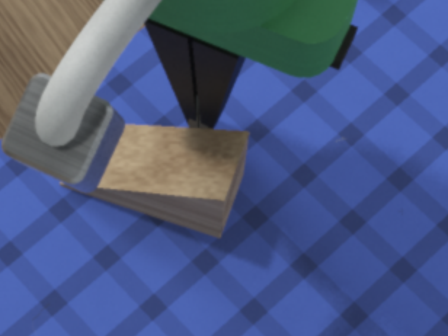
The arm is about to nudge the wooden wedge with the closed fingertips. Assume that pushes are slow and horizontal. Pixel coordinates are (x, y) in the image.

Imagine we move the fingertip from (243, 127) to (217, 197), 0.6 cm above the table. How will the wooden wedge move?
It slides, and turns clockwise by about 35° (seen from above).

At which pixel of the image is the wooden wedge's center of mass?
(175, 174)

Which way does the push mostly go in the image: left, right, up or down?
down
